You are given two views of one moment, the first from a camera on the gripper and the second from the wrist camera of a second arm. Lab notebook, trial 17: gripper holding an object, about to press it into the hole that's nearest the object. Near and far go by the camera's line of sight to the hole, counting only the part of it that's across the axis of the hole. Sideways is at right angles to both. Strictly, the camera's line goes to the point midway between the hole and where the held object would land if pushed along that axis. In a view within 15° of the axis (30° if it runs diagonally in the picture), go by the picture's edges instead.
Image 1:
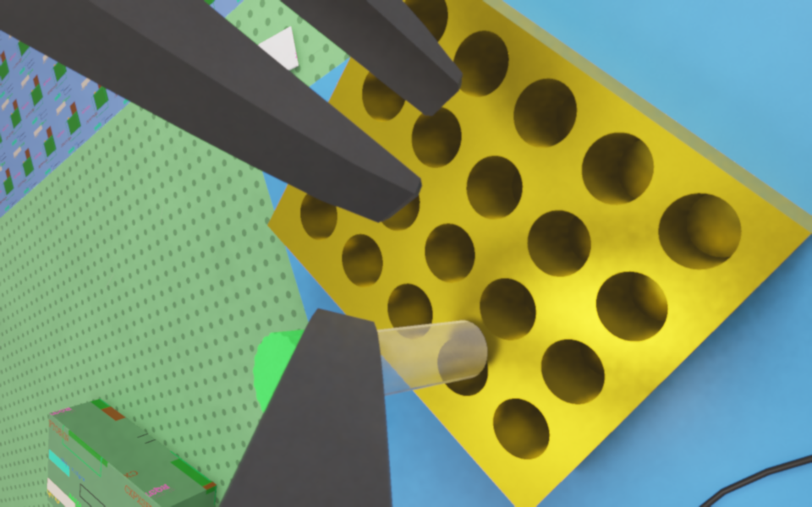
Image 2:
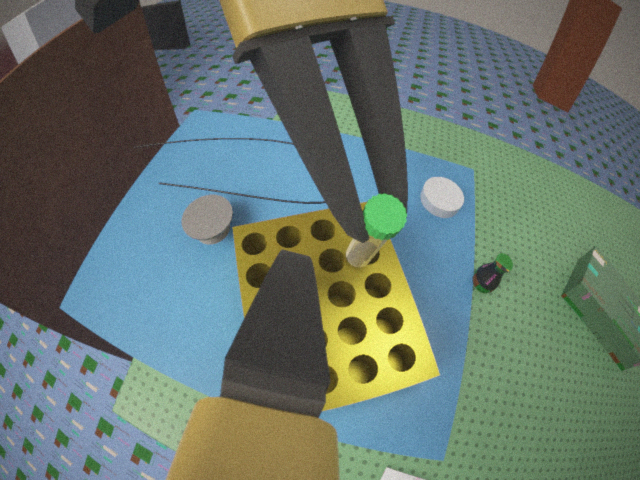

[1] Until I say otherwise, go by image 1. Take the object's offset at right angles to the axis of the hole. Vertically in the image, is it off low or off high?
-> High

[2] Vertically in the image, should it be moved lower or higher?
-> Lower

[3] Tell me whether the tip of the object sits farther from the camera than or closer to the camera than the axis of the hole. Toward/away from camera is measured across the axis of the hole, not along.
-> closer

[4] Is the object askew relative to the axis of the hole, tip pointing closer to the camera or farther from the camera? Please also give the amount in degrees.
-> 6° closer

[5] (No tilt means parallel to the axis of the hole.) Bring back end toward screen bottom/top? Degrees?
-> Toward screen bottom, 9°

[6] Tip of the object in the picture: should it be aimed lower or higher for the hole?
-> higher
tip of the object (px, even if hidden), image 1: [466, 349]
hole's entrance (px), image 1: [462, 367]
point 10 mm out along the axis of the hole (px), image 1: [448, 373]
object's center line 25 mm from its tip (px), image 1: [419, 356]
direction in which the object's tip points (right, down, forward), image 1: [0.72, 0.00, 0.70]
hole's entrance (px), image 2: [366, 252]
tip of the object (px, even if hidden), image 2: [358, 255]
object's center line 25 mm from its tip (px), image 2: [364, 245]
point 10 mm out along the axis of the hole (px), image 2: [368, 247]
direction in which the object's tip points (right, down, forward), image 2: [-0.09, 0.35, 0.93]
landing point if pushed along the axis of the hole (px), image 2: [357, 257]
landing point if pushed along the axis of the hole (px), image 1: [470, 347]
